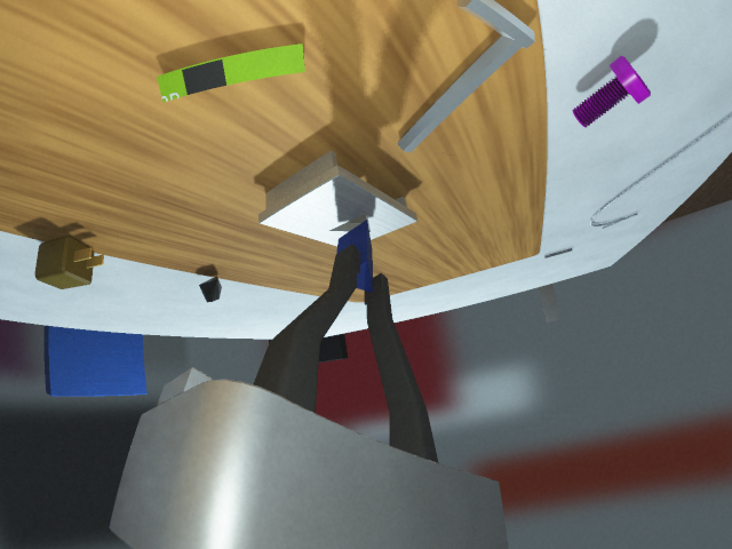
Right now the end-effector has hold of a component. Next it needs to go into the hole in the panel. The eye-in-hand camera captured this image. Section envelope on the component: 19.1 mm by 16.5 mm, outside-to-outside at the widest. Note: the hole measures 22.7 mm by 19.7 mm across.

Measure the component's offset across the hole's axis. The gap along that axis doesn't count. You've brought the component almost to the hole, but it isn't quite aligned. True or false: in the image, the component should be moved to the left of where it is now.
True
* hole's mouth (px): (355, 225)
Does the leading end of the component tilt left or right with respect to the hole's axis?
right
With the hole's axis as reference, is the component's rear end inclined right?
no
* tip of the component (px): (359, 236)
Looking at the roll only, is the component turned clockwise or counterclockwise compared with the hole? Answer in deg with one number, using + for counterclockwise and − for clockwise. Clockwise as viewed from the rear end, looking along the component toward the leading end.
0.1
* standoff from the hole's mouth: 7.0 mm
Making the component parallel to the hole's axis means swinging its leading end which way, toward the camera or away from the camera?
toward
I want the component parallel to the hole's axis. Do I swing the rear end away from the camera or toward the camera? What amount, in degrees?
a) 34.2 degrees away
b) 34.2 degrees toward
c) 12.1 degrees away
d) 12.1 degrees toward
a
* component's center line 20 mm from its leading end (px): (358, 260)
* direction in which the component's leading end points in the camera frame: [0.00, -0.66, 0.75]
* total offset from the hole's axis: 2.1 mm
